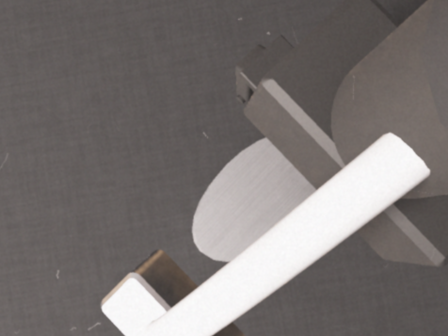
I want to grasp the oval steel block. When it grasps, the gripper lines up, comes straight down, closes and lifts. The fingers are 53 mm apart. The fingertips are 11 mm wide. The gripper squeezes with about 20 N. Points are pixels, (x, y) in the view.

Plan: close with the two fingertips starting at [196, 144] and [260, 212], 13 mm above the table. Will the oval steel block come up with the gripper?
No
